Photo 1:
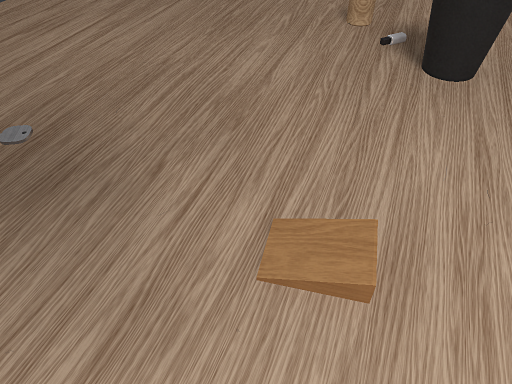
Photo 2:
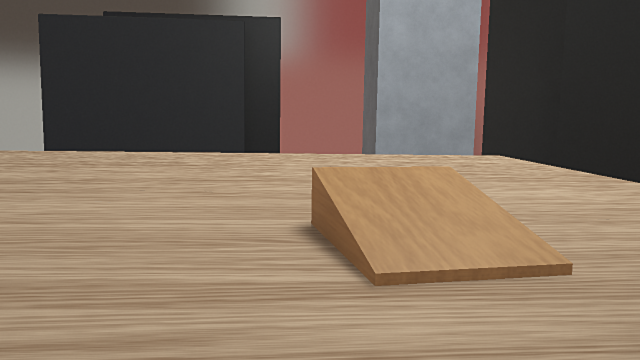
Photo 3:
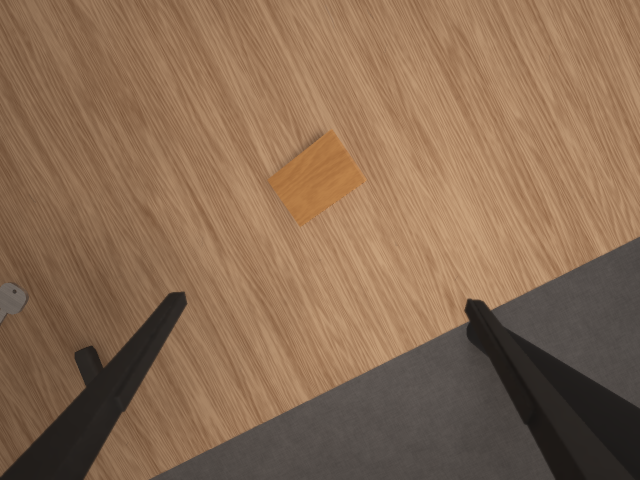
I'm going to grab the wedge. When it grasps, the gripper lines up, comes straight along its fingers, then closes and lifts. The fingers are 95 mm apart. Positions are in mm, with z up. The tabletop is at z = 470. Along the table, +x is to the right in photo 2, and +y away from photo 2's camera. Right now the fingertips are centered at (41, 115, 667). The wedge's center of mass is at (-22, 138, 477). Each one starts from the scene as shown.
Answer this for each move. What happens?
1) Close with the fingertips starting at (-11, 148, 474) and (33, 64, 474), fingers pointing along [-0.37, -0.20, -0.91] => A finger hits the wedge on the way in.
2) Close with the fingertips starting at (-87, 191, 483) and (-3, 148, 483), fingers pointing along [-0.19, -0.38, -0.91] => A finger hits the wedge on the way in.
